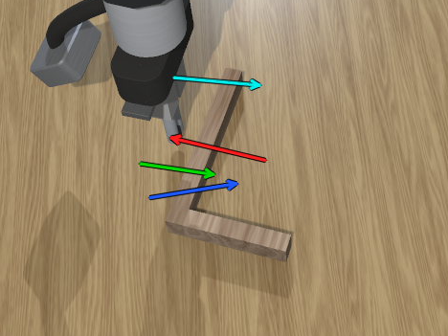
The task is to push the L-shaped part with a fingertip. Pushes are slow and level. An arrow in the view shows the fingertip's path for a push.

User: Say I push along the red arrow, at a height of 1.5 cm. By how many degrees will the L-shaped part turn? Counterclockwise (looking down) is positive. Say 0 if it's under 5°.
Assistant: 20
